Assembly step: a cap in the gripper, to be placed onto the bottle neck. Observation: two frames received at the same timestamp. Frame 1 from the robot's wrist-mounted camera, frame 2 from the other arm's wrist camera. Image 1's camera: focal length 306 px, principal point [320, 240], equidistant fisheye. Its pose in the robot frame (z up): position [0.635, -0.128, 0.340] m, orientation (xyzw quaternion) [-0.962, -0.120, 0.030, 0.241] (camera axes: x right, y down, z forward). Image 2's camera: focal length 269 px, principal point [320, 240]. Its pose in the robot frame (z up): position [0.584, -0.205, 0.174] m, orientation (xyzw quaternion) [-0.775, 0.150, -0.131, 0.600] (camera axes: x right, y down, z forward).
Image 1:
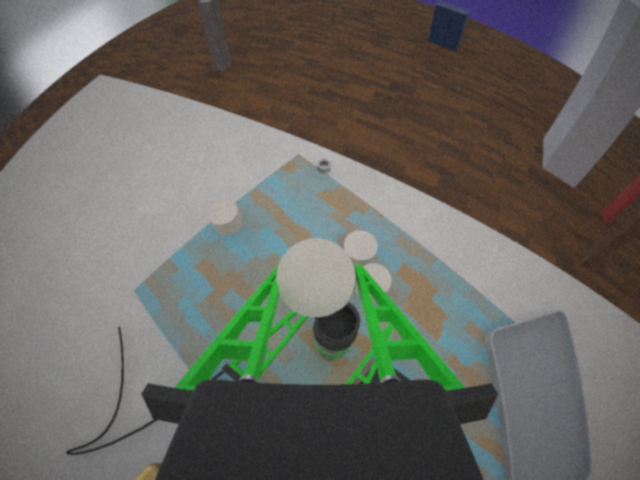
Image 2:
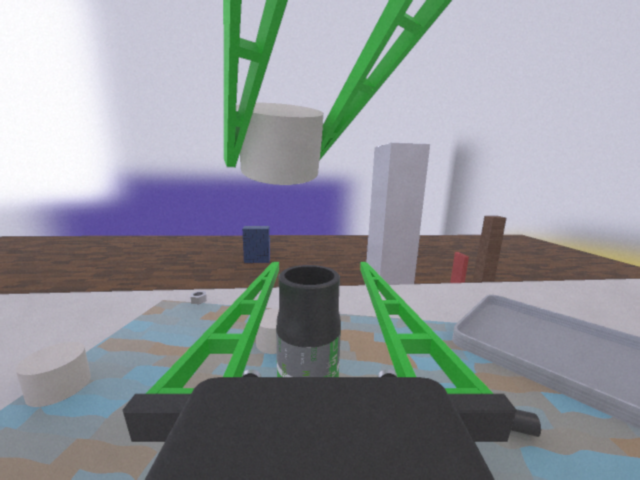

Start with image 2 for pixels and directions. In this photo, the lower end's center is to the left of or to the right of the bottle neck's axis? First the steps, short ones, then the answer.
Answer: Lower end at [280, 170], bottle neck at [309, 274]
Gap along the axis ≈ 55.5 mm
Pushed straight on, it lands at [281, 273]
Its miss has a component of 27.8 px left
Scale that way ≈ 1.81 px/mm
Offset = 27.8 / 1.81 = 15.4 mm
Answer: left
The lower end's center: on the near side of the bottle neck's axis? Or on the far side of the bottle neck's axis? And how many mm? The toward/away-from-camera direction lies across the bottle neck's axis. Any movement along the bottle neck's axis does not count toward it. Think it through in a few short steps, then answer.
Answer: Image 2: lower end at [280, 170], bottle neck at [309, 274]
Image 1: lower end at [322, 280], bottle neck at [337, 320]
Let g be the gap along the axis, d the offset away from image 2's camera, and s the offset to the right in image 2
s ≈ -15.4 mm
In image 2 it looks 52.3 mm out along the axis: 0.93 g + 0.37 d + 0.02 s = 52.3
In image 1 it looks 20.3 mm out along the axis: 0.23 g + 0.92 d - 0.3 s = 20.3
Solving: g = 55.3 mm, d = 3.2 mm
Answer: 3.2 mm to the far side
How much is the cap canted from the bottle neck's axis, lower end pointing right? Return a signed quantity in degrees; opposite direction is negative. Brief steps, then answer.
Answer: Lower end at [280, 170]
20 mm back along its center line: [280, 128]
If it were straight, that would be at [279, 128]
The difference has a component of 1.8 px right
At about 2.11 px/mm, that's 1.8 / 2.11 = 0.9 mm
Its upper end leans asin(0.9 / 20) = 3° that way, so its lower end points left
Answer: -3
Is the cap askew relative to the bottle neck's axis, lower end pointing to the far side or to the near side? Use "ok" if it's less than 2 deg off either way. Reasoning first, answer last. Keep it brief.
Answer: If it were straight, the cap would be seen about 90° from end-on
It's seen about 71° from end-on
Its upper end leans 90 - 71 = 19° to the near side, so its lower end points to the far side
Answer: far side
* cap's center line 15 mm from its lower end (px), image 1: [318, 279]
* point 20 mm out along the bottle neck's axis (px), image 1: [339, 313]
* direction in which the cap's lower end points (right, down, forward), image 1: [0.14, 0.18, 0.97]
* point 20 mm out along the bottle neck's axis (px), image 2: [309, 239]
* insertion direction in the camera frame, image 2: [-0.02, 0.97, 0.25]
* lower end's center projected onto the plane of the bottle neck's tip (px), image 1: [321, 306]
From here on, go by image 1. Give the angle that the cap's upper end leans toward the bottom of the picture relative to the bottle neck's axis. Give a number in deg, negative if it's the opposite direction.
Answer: 17
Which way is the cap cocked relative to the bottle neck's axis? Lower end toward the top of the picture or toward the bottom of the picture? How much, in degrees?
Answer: 17 deg up
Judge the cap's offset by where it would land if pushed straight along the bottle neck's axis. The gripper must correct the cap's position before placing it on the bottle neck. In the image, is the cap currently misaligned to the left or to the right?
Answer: To the left
